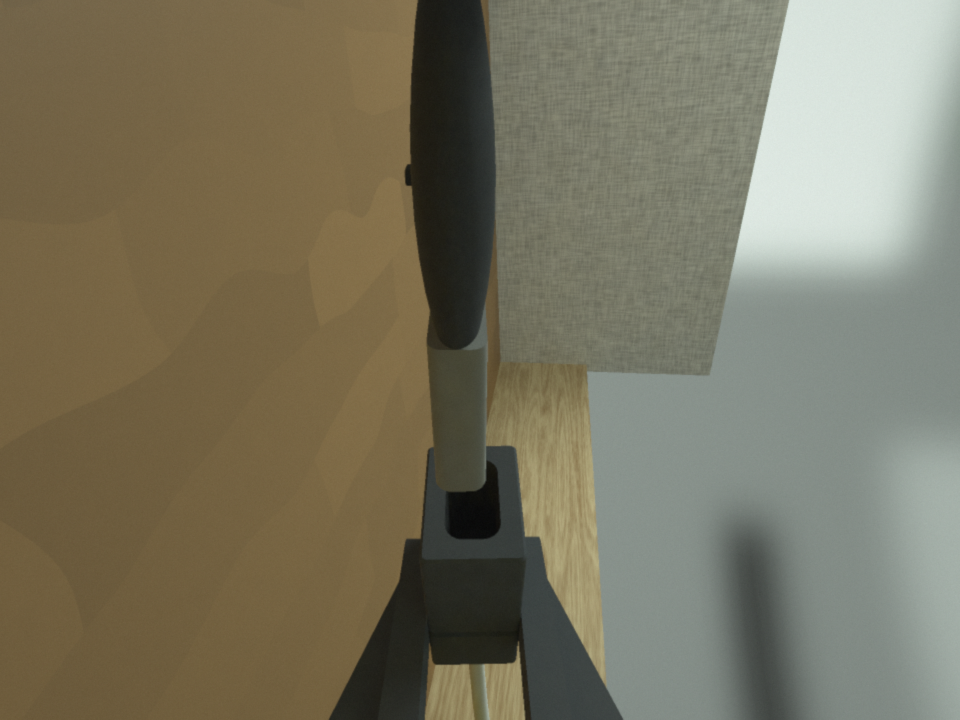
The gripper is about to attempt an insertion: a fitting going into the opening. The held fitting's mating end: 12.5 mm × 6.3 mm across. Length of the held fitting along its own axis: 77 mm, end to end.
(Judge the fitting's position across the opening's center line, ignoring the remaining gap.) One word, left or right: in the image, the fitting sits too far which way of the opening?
left
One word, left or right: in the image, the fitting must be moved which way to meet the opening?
right
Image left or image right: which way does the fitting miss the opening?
Image left
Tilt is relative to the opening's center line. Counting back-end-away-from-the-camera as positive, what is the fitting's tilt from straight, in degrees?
2 degrees
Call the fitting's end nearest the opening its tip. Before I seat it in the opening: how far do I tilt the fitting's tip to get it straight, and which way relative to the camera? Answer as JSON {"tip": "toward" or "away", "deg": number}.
{"tip": "away", "deg": 2}
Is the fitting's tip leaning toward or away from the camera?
It's leaning toward the camera.
